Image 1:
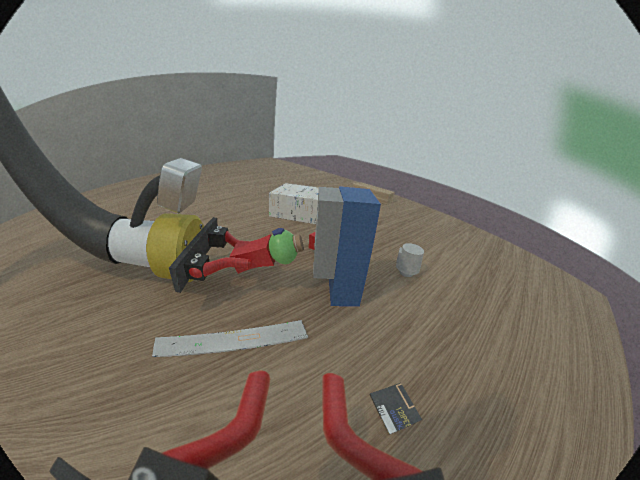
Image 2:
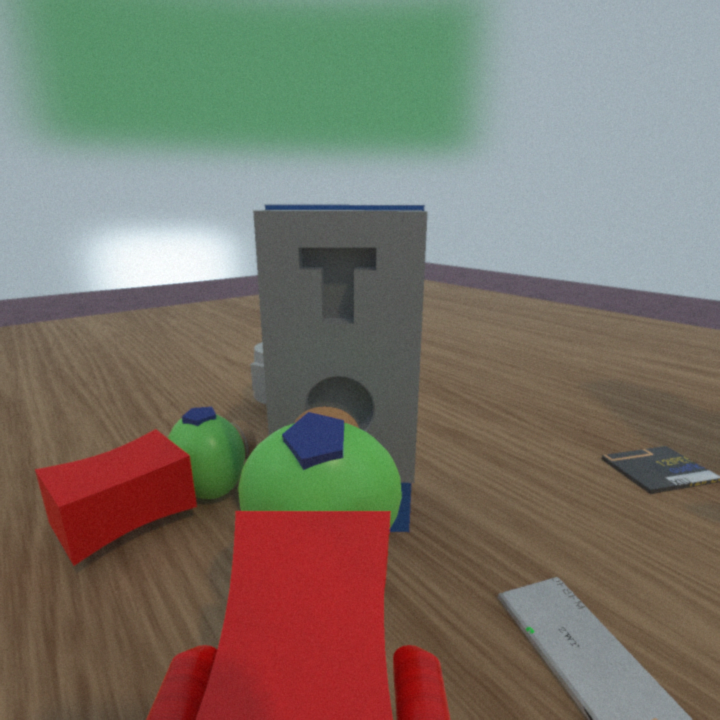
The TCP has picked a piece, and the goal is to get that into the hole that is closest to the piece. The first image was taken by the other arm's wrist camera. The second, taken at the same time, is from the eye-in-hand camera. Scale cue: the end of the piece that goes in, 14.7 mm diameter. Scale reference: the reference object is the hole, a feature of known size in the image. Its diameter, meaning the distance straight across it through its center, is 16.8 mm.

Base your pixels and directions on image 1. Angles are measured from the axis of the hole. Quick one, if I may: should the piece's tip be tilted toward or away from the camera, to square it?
Away

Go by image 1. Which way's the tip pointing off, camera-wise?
Toward the camera.

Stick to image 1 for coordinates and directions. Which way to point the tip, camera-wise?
Away from the camera.

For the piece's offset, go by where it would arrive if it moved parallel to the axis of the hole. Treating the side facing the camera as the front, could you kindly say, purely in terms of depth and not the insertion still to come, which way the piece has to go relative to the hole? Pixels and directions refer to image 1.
Toward the front

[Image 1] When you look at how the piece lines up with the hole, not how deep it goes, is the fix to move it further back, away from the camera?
No

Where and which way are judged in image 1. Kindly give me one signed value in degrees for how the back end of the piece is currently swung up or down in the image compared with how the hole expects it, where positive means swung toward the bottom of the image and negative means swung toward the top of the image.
+16°

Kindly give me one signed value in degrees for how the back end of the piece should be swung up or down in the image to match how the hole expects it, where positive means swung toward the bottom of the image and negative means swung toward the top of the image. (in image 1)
-16°

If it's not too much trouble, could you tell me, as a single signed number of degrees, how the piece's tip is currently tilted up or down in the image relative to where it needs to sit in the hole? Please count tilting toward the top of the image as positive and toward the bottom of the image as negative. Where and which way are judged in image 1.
+16°

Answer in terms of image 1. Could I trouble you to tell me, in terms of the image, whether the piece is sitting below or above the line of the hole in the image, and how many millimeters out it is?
Above, 1.5 mm

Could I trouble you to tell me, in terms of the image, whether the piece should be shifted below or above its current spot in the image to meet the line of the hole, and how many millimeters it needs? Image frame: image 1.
Below, 1.5 mm

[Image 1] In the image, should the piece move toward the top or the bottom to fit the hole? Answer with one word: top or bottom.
bottom
